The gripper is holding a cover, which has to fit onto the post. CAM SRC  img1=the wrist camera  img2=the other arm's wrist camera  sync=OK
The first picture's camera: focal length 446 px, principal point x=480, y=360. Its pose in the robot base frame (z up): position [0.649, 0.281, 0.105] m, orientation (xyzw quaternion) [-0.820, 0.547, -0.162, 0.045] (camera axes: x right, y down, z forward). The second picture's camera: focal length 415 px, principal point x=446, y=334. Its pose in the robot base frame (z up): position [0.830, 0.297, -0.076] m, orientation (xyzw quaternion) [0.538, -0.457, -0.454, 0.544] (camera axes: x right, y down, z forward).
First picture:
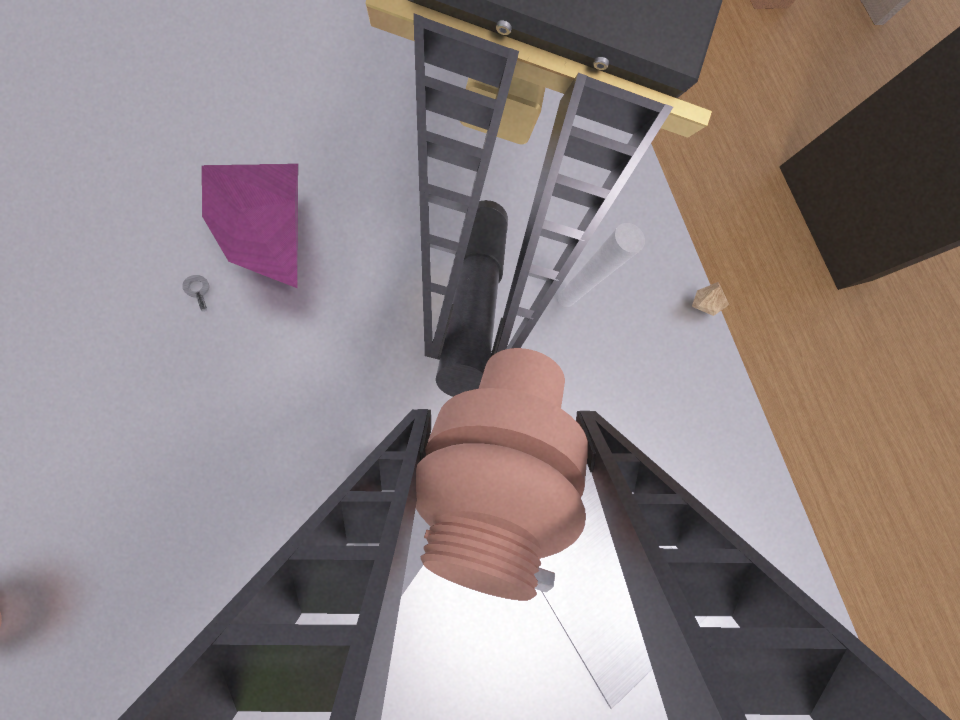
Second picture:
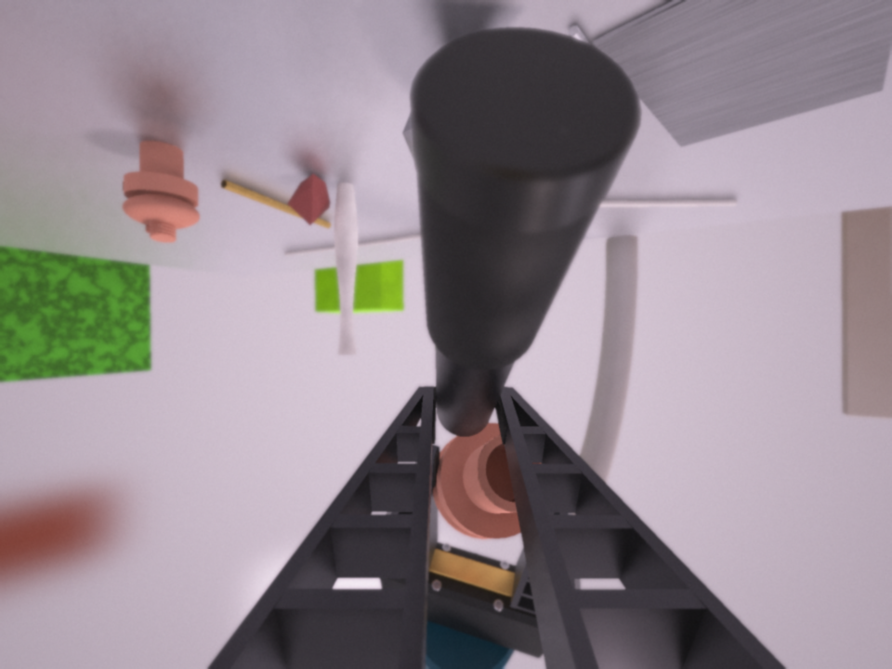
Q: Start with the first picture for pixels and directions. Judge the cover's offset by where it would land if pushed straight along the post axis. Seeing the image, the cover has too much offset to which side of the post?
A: The right

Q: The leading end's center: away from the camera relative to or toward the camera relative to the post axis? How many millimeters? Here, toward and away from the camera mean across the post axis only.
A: Toward, 15.0 mm

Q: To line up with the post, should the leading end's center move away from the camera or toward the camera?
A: Away

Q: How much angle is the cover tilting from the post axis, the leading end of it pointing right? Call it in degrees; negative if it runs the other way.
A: 8

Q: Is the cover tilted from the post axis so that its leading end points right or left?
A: Right

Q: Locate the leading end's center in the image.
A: x=524, y=376

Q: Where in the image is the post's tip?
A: x=461, y=382

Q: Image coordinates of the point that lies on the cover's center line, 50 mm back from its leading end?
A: x=490, y=524

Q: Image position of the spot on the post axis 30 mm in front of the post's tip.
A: x=450, y=455

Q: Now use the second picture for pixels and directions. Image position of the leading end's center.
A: x=513, y=471

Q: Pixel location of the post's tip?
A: x=464, y=409

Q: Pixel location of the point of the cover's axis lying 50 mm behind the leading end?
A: x=479, y=482

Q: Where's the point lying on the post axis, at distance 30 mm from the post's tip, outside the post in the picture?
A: x=460, y=429

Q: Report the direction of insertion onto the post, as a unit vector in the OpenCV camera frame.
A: [0.01, -0.43, -0.90]

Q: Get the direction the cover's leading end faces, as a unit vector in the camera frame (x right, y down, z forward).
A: [0.16, -0.40, -0.90]

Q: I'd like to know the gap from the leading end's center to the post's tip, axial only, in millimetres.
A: 7.5 mm

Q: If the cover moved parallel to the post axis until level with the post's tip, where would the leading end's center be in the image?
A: x=517, y=468

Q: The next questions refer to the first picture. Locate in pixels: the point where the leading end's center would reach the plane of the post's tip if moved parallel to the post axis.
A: x=525, y=359

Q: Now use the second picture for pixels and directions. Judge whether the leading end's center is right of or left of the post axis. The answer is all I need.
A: Right

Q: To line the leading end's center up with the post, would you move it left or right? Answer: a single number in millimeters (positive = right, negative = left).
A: -17.0
